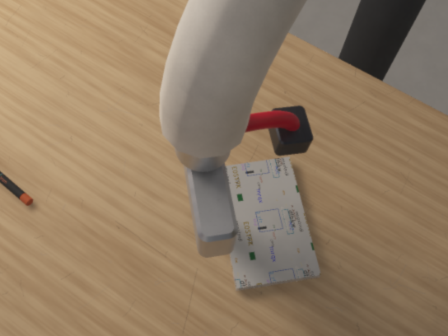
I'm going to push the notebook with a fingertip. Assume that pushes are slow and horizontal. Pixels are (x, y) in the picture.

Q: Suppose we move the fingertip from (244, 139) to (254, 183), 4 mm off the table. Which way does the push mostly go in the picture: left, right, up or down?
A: down

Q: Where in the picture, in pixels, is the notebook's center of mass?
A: (264, 220)

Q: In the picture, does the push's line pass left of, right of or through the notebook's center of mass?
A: Through it

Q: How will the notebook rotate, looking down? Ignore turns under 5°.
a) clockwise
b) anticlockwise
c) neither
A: c
